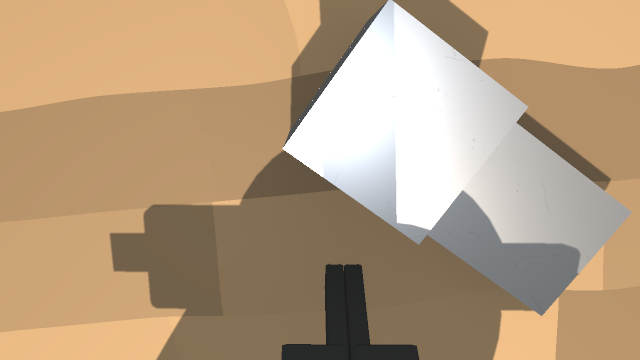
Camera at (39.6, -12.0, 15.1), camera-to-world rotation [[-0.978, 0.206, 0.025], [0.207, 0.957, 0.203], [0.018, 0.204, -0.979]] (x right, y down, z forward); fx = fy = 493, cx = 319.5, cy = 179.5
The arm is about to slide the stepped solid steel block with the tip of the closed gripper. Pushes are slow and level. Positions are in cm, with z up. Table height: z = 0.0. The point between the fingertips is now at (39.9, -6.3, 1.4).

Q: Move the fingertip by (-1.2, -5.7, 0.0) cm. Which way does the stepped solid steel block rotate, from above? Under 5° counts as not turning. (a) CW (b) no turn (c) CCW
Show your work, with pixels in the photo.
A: The push goes from (342, 273) to (345, 71).
In the photo, it goes mostly up.
The center of mass is at (434, 152).
The push's line passes left of the center of mass.
Pushing up, left of the center of mass, turns it clockwise.
Answer: a

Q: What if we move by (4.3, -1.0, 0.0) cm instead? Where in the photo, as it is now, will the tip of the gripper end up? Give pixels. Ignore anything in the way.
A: (191, 270)
